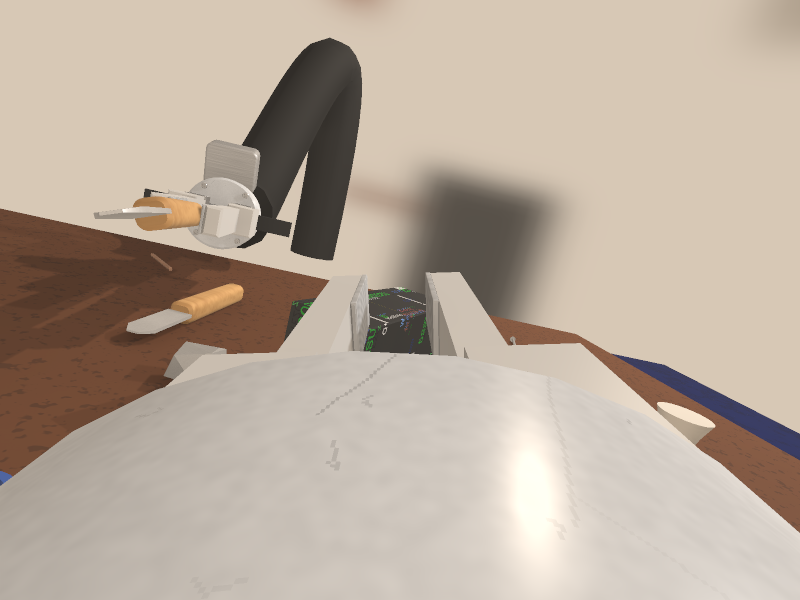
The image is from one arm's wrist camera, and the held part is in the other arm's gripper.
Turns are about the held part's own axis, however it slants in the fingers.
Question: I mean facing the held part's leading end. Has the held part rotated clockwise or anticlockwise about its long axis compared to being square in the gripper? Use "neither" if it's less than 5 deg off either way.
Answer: anticlockwise
